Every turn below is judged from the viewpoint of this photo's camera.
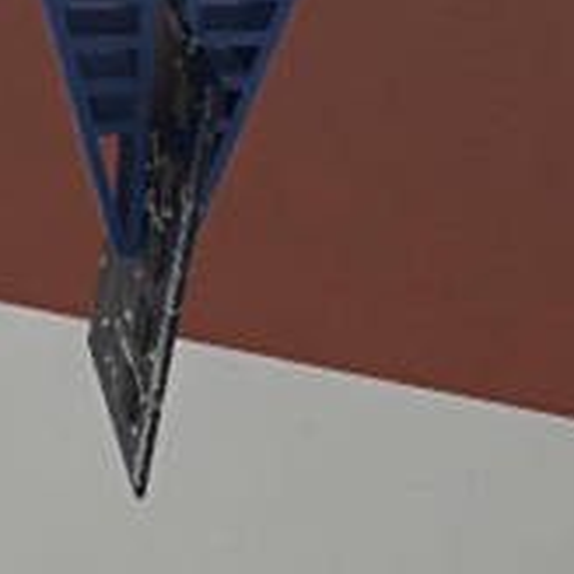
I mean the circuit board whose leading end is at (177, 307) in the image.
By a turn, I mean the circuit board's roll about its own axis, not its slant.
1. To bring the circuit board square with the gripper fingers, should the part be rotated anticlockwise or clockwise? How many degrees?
Anticlockwise, 5.3°
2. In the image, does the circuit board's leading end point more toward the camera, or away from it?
Toward
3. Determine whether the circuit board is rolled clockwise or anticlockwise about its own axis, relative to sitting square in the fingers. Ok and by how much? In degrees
Clockwise, 5.3°
